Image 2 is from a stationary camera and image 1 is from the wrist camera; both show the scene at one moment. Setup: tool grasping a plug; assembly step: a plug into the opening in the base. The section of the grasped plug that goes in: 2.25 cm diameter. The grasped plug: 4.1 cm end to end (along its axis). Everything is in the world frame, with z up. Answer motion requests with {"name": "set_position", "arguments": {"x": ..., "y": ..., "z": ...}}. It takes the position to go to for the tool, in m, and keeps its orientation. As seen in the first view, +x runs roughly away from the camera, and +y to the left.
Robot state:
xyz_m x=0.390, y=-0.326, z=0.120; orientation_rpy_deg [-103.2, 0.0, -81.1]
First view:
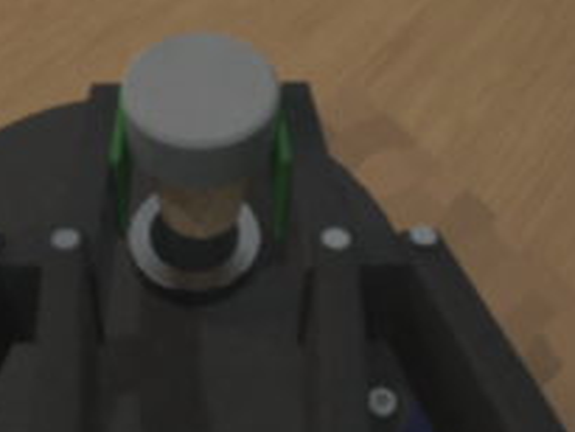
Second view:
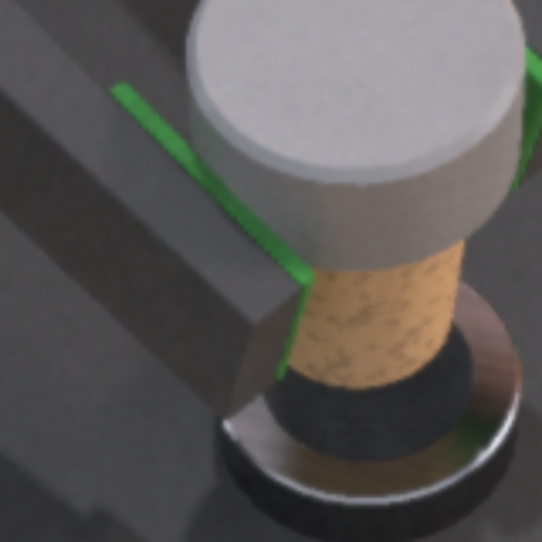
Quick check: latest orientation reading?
[-103.2, 0.0, -81.1]
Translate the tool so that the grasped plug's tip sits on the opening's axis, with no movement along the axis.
{"name": "set_position", "arguments": {"x": 0.390, "y": -0.324, "z": 0.120}}
